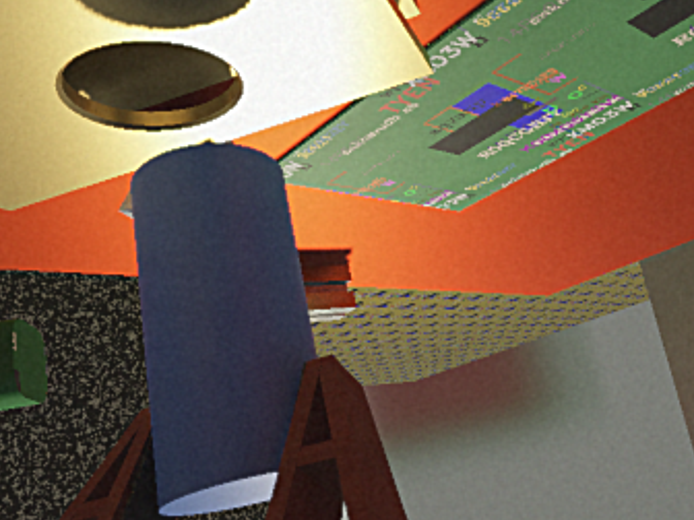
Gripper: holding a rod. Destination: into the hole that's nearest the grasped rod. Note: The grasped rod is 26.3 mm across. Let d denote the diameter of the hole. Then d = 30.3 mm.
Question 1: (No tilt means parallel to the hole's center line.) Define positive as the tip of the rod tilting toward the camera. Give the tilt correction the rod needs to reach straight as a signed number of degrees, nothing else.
7

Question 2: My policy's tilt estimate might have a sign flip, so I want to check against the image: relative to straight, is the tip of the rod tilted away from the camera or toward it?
The tip is tilted away from the camera.

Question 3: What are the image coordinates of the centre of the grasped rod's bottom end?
(209, 183)

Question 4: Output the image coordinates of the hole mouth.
(154, 90)

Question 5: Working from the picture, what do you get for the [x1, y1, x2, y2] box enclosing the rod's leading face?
[129, 142, 283, 218]

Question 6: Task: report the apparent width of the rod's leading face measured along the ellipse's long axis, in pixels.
154 px

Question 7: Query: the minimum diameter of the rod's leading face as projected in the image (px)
75 px

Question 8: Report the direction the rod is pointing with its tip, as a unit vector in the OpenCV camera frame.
[-0.26, -0.89, 0.37]

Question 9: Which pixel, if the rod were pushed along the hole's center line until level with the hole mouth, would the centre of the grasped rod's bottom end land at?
(198, 86)
